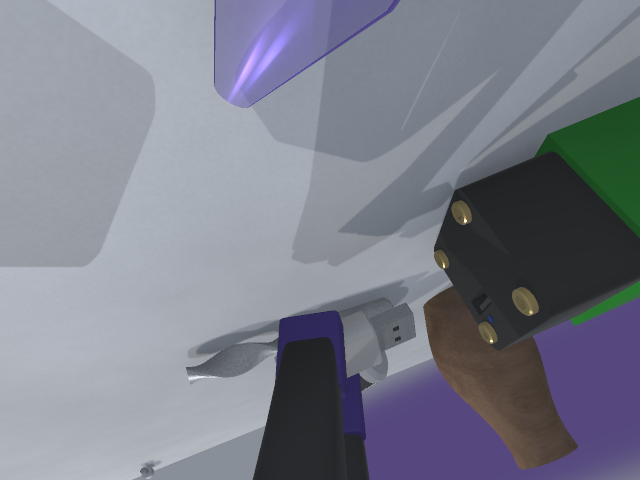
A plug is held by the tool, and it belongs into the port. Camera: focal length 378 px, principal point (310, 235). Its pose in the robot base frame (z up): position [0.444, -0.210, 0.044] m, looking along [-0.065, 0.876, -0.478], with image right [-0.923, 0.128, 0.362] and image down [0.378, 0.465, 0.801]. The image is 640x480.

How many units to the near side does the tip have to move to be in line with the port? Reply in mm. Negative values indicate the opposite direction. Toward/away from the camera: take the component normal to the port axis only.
0.6
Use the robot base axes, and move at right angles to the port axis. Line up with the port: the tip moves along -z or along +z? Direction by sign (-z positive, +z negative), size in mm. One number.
-3.2
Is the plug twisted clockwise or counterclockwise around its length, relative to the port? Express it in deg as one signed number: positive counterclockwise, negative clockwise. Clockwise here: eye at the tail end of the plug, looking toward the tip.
20
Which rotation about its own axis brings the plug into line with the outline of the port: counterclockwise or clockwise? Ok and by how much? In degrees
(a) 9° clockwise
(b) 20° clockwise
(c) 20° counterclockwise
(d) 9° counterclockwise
b
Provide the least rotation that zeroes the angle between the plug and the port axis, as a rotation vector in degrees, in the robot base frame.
[0, 0, 0]
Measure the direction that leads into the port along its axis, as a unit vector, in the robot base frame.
[-1.00, 0.00, 0.00]
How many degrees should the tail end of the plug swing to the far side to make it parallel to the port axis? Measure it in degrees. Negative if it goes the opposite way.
0
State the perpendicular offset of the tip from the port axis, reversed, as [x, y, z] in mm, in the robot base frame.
[0.0, 0.0, 3.2]
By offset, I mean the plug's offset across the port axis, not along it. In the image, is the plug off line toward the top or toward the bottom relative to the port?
Toward the top
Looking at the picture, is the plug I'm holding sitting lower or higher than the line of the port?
higher
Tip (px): (411, 319)
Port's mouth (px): (480, 302)
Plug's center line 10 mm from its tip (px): (379, 333)
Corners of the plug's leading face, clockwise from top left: (405, 301), (413, 313), (416, 337), (409, 325)
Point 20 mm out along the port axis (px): (417, 329)
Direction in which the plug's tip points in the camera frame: [0.92, -0.38, 0.07]
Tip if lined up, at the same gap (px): (416, 330)
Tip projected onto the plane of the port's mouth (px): (474, 292)
